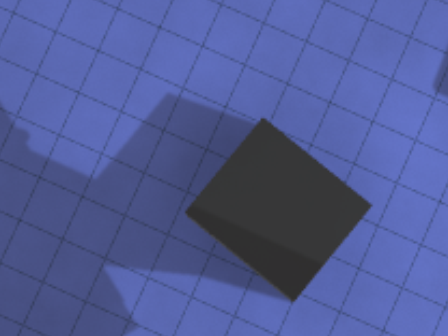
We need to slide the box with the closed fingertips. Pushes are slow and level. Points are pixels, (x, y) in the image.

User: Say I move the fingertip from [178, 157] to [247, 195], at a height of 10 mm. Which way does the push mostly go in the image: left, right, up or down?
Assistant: right

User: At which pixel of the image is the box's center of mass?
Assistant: [278, 211]

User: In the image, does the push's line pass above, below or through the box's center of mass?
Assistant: Through it

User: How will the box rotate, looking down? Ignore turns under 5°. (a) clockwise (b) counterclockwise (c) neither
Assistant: c
